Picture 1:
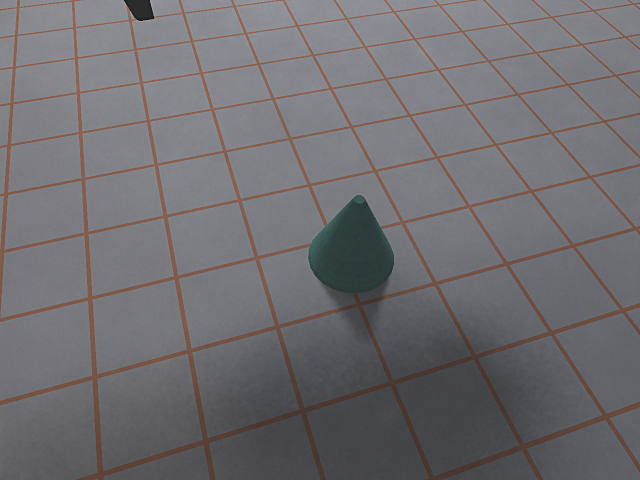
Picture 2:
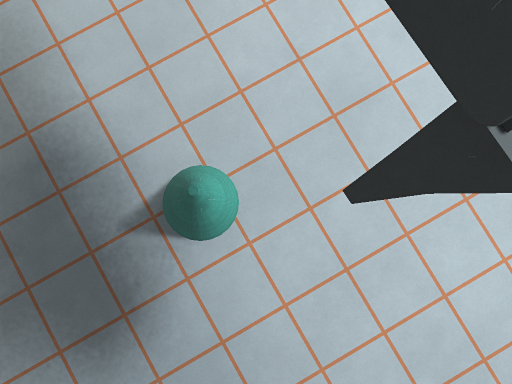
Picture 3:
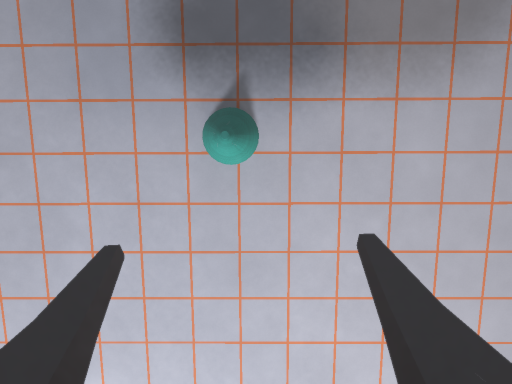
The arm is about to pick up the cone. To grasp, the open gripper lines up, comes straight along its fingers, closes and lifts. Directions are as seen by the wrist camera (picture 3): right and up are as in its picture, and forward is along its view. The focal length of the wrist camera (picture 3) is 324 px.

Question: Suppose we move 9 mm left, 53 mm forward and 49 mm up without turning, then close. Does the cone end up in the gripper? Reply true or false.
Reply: false

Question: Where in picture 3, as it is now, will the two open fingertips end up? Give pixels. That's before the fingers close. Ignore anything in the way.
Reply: (144, 151) and (314, 142)
